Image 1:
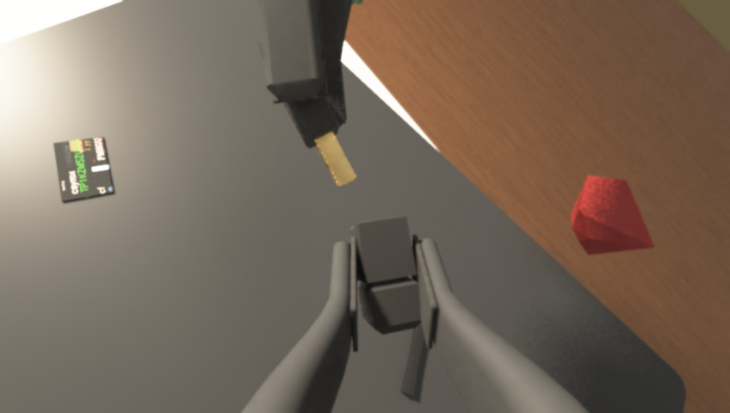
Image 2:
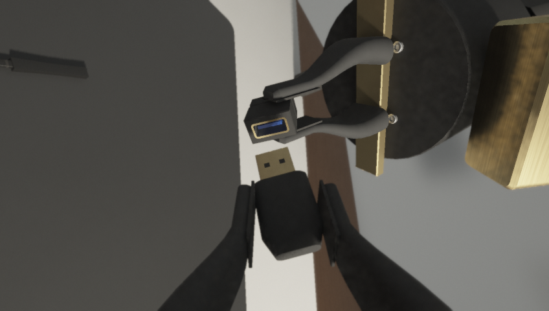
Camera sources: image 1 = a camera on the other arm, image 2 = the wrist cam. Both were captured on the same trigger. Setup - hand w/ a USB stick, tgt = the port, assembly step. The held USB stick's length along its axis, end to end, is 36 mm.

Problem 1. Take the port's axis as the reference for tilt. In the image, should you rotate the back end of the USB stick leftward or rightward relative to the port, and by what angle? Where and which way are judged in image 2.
Leftward, 19°
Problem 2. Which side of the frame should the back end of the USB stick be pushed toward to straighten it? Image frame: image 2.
Left
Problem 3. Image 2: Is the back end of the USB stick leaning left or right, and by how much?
Right, 19°
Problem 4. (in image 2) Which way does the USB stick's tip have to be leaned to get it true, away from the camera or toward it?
Away
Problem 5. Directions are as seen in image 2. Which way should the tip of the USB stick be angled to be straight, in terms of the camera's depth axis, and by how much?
Away from the camera, 15°
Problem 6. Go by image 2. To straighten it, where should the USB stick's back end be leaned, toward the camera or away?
It should be leaned toward the camera.
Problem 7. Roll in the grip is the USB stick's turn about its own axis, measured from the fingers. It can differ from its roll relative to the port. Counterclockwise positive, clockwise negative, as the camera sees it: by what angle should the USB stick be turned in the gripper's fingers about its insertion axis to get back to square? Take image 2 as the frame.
-10°
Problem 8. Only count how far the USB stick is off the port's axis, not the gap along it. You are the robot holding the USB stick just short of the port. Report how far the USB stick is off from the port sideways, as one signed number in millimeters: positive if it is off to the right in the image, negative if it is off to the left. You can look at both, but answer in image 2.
+2.5 mm
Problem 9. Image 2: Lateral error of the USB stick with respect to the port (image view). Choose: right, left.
Right
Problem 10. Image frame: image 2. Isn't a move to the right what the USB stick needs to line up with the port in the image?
No
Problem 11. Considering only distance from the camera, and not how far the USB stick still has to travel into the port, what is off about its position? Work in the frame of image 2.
It is too far from the camera
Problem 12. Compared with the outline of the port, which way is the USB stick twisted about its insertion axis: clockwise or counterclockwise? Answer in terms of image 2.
It's twisted clockwise.
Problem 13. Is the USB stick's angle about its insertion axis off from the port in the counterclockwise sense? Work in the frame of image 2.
No.
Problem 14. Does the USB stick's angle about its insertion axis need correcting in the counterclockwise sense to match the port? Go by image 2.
Yes.
